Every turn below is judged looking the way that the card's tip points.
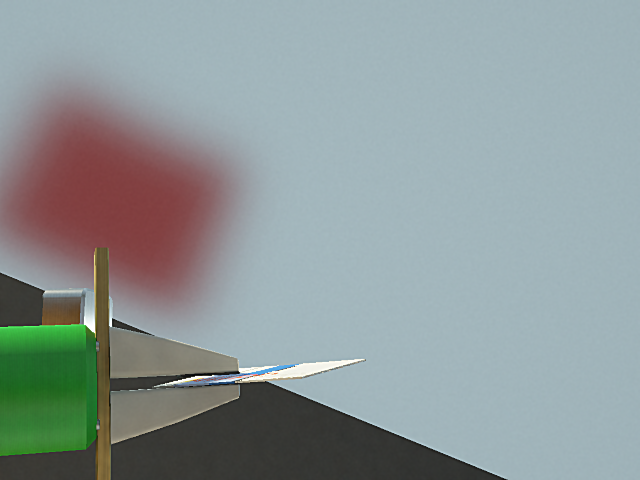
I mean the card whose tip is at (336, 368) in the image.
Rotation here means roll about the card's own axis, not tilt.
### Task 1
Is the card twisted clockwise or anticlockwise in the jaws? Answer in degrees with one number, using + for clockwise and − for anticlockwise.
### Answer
7.2
